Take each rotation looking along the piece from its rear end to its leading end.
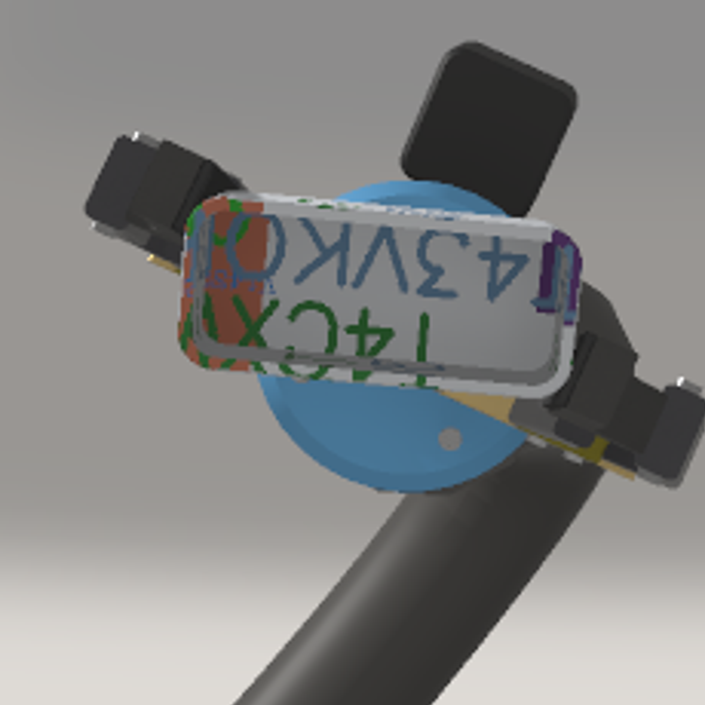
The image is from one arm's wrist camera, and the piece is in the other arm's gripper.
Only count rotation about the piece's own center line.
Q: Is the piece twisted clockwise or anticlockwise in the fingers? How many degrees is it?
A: Clockwise, 19°

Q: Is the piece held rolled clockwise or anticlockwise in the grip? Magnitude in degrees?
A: Clockwise, 19°

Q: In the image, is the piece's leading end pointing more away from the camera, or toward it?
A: Toward
